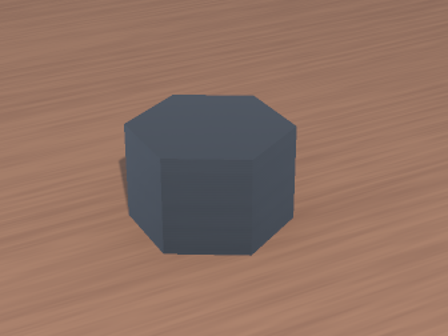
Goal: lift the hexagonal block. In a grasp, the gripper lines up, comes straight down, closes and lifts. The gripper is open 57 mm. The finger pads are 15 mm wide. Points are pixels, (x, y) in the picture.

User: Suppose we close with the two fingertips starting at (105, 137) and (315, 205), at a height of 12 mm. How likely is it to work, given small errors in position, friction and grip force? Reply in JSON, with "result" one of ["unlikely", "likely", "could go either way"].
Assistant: {"result": "likely"}
